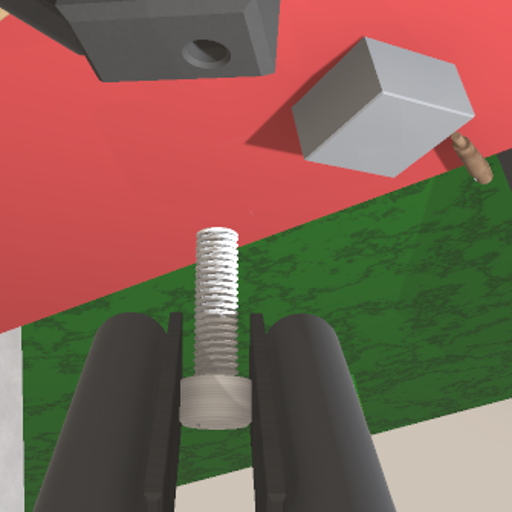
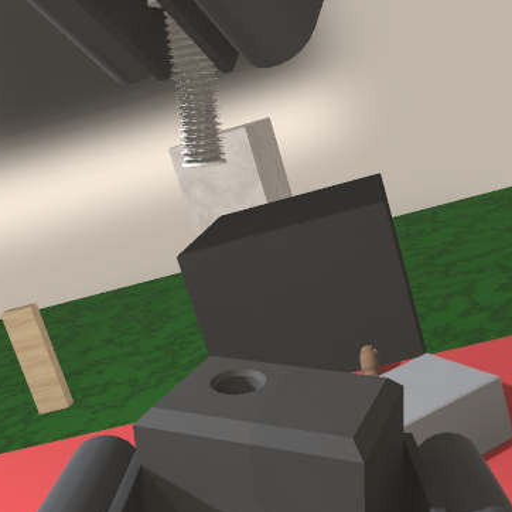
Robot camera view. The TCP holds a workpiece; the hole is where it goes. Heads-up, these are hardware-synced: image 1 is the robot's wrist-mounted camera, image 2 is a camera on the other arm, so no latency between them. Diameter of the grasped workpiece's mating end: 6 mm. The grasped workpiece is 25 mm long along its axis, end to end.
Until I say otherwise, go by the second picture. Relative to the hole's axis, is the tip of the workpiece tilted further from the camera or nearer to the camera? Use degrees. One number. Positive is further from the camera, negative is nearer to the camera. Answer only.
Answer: -5
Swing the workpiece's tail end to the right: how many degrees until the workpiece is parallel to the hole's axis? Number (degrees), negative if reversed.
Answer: 2
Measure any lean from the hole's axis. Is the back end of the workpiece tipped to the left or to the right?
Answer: left
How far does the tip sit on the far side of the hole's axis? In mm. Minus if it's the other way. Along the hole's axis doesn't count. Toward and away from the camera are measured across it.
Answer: 4.3
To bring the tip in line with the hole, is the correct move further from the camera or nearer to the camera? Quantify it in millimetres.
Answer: nearer, 4.3 mm
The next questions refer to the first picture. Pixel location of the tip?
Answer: [216, 234]
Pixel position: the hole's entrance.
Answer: [206, 54]
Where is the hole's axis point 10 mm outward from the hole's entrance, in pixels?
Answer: [199, 108]
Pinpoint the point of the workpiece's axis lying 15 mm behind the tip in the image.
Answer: [216, 341]
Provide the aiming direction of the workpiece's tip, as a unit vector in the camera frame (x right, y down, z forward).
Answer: [0.01, -0.89, 0.46]
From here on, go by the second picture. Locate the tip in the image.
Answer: [205, 165]
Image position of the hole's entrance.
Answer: [238, 381]
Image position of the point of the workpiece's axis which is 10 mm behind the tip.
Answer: [195, 86]
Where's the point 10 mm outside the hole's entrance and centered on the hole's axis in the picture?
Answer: [233, 313]
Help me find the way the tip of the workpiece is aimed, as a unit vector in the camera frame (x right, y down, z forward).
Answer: [0.09, 0.97, 0.22]
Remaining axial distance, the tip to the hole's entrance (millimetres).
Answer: 29.3 mm
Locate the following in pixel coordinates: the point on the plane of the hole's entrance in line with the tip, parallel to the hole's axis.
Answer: [221, 369]
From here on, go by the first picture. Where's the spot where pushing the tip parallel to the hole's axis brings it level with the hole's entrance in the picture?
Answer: [234, 63]
